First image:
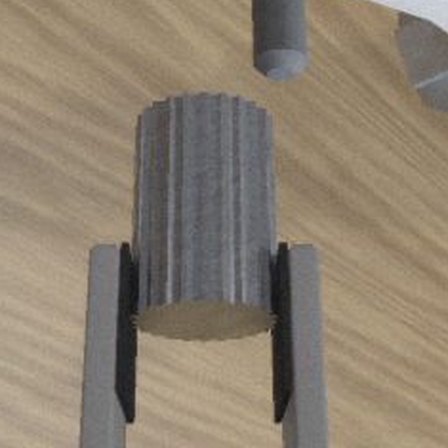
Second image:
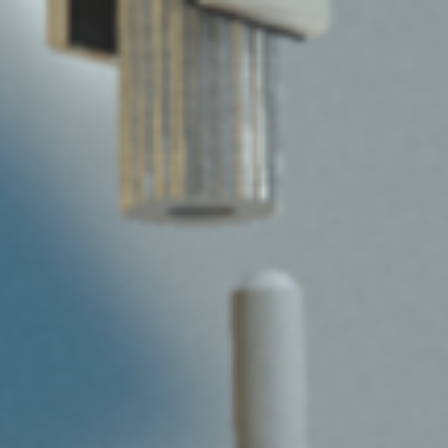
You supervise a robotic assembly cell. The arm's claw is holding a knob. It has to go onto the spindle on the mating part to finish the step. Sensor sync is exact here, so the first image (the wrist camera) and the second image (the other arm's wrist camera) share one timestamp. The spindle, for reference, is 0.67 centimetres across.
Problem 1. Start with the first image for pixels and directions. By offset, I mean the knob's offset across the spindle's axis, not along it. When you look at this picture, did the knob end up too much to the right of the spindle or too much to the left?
left

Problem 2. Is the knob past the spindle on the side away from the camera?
No

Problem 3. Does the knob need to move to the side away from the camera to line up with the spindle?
Yes
